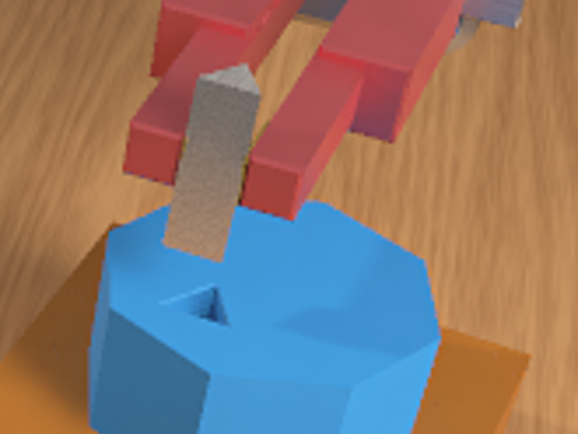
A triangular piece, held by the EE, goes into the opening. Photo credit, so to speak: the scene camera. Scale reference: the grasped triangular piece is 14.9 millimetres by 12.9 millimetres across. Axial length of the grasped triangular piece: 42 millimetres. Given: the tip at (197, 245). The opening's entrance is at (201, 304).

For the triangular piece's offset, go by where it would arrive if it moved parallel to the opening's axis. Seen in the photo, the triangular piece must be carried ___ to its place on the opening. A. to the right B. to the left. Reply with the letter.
A
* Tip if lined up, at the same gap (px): (213, 247)
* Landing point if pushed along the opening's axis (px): (186, 302)
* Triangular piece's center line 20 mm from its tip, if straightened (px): (213, 170)
